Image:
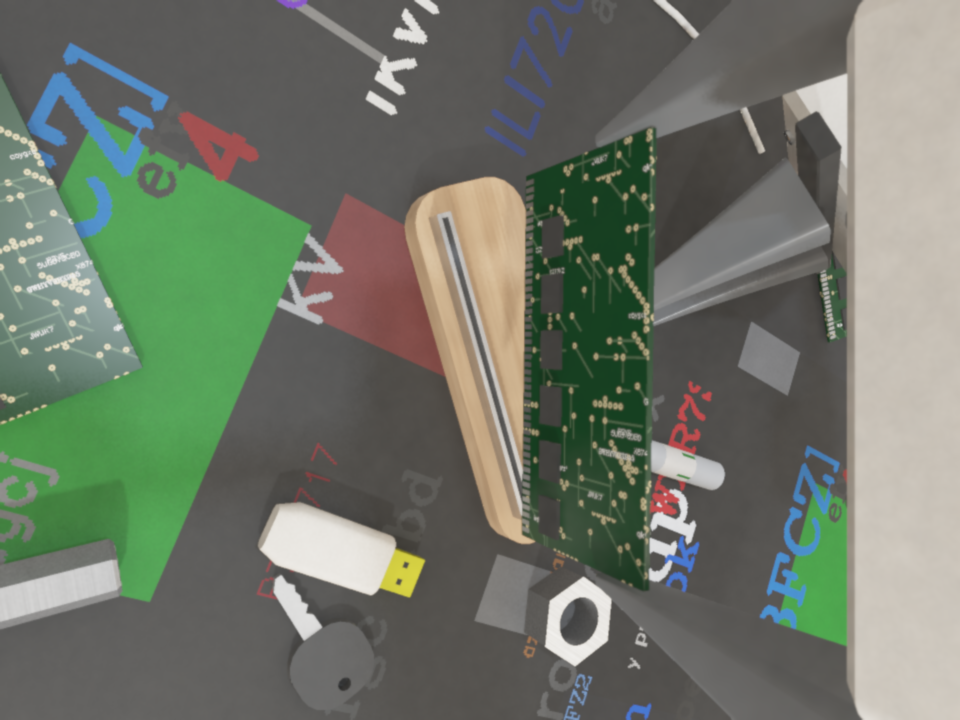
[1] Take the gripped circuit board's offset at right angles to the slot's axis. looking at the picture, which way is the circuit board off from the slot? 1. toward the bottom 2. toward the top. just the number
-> 2
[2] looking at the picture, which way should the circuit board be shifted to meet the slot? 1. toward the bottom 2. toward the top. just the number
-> 1
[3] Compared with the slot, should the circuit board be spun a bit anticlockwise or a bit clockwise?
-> anticlockwise
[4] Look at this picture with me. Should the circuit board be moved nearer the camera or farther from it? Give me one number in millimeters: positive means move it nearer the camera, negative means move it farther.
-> -5.0 mm
